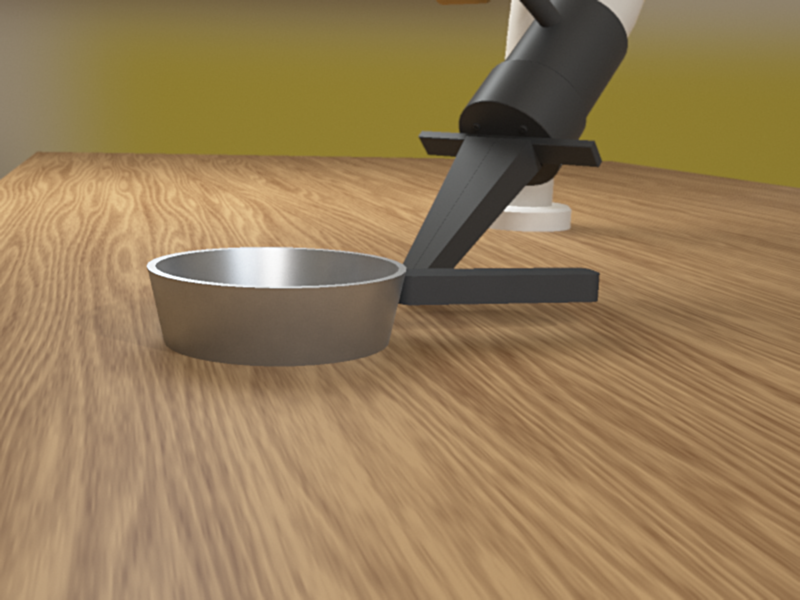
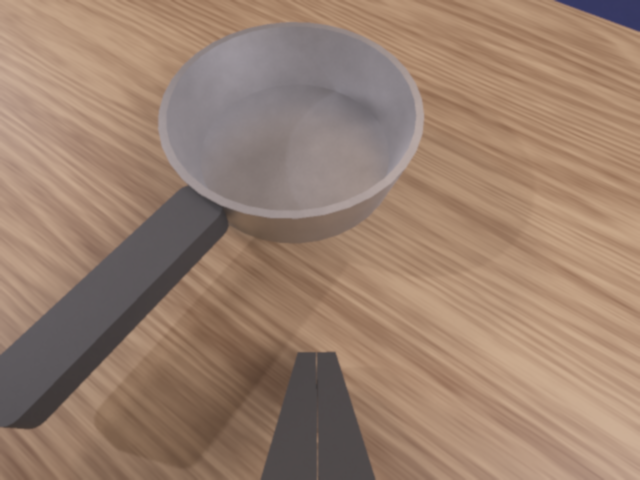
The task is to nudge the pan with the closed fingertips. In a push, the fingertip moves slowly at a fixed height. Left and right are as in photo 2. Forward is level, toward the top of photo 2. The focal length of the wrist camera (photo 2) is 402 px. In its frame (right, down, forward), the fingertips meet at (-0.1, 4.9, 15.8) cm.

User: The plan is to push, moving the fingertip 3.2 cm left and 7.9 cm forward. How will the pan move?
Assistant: It slides, and turns clockwise by about 10° (seen from above).

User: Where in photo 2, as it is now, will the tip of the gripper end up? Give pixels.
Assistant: (252, 197)

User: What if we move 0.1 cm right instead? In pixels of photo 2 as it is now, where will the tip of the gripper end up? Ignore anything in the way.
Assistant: (319, 364)
